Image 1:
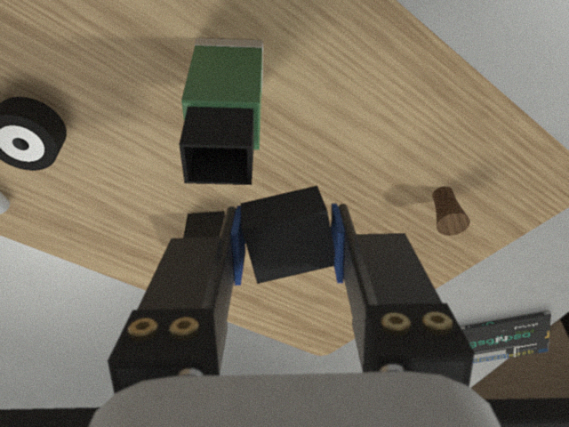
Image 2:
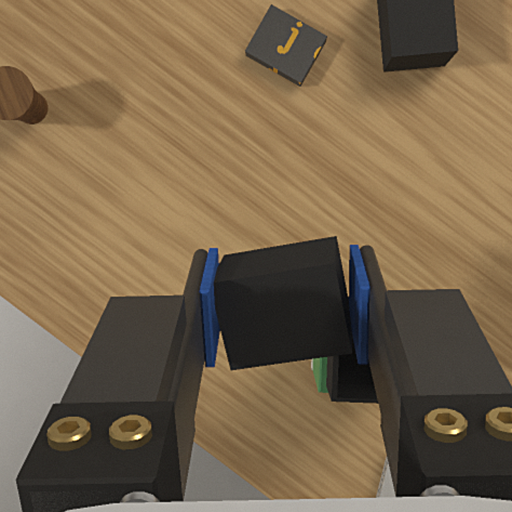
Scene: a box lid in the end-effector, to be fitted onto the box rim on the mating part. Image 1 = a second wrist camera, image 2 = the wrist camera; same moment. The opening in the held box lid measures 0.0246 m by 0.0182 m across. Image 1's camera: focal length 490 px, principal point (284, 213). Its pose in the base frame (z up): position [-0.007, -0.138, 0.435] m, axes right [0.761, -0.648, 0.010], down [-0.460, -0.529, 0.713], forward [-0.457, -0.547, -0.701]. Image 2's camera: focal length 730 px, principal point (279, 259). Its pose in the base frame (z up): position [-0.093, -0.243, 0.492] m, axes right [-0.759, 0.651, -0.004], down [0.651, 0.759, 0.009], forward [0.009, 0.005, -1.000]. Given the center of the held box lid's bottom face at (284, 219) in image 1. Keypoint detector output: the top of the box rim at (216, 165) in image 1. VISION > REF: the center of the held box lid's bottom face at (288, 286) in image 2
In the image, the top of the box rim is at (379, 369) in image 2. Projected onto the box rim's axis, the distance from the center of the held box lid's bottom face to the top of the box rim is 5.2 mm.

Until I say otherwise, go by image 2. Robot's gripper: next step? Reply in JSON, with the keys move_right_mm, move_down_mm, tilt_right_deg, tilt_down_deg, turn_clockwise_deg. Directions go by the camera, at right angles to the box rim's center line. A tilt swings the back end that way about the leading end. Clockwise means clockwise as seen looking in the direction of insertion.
{"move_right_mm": 23.0, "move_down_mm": 21.3, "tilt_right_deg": 5, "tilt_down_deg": -18, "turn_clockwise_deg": 13}
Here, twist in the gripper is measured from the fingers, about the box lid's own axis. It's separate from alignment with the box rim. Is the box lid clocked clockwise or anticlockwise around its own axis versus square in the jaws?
Anticlockwise
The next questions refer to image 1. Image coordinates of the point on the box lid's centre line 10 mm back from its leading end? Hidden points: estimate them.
(287, 233)
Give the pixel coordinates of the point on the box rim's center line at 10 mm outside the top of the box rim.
(214, 185)
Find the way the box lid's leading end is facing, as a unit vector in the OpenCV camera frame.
[-0.10, -0.45, 0.89]
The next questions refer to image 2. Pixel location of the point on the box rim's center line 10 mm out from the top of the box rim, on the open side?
(385, 376)
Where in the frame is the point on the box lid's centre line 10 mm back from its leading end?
(284, 301)
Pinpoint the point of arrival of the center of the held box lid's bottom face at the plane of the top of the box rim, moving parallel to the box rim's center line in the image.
(288, 285)
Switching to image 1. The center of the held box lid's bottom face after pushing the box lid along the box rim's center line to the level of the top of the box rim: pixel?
(284, 209)
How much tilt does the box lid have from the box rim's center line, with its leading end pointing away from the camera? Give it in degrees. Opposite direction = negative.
19
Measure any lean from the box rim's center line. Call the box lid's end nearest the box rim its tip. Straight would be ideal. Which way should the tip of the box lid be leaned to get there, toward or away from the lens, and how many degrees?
Toward the lens, 19°
